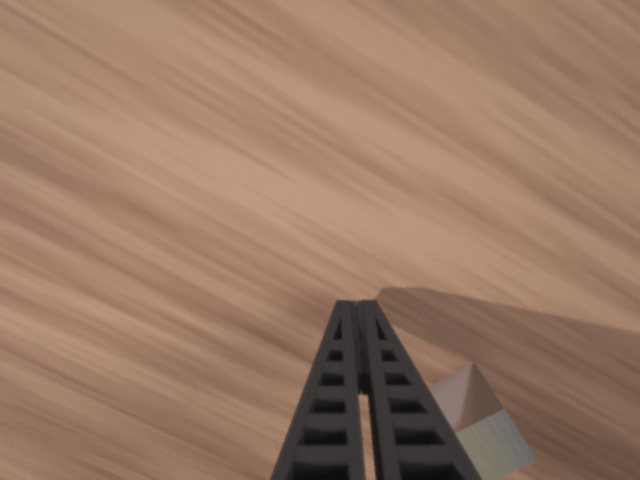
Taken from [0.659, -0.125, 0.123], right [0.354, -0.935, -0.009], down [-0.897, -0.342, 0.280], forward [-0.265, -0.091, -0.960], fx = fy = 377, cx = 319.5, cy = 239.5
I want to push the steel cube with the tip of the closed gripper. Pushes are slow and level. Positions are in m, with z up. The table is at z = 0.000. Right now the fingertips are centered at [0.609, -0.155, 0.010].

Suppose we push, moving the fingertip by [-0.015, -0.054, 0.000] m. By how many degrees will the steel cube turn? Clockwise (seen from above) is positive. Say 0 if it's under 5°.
33

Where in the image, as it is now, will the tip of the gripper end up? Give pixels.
[481, 397]

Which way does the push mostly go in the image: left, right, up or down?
right

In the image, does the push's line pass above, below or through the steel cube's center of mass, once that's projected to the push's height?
Above it
